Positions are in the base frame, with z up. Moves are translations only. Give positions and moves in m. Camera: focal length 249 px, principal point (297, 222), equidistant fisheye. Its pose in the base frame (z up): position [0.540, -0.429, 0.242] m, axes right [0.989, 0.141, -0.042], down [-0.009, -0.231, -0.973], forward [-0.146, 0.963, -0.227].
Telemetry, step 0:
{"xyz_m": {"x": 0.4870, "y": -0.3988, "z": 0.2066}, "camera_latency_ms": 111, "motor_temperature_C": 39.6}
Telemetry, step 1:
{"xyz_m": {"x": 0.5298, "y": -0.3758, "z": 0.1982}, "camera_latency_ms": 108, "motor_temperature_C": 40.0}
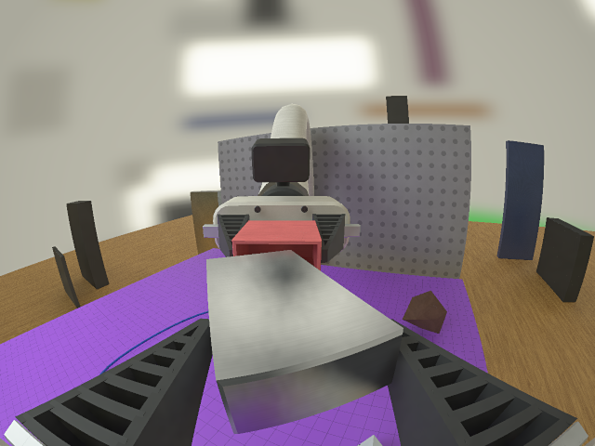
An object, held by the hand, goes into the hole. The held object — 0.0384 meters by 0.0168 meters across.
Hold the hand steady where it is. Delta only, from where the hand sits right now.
{"x": 0.0000, "y": 0.0000, "z": 0.0000}
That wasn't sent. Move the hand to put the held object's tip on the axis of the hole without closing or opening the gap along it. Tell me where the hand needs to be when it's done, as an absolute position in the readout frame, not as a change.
{"x": 0.5405, "y": -0.3743, "z": 0.1976}
